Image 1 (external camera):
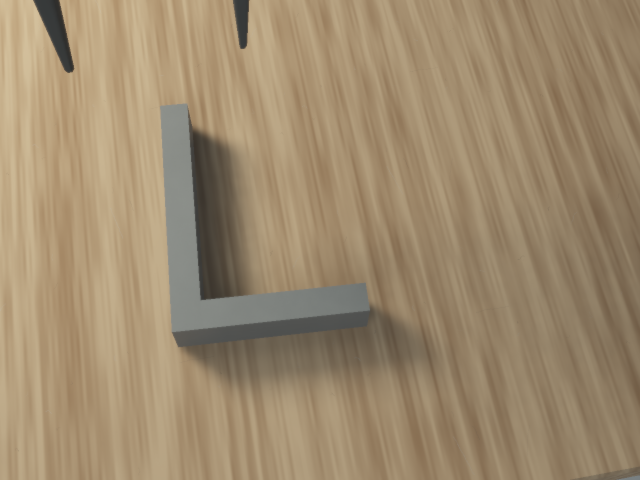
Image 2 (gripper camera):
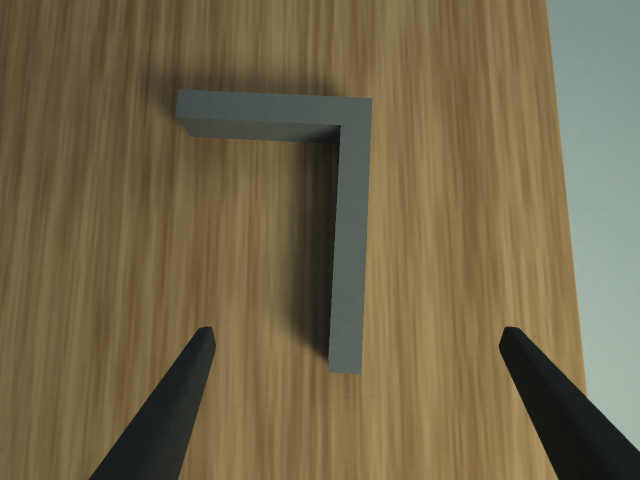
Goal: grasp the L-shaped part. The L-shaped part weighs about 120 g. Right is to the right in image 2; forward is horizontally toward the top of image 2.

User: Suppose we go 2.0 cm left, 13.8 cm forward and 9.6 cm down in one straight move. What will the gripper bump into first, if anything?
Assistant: The L-shaped part
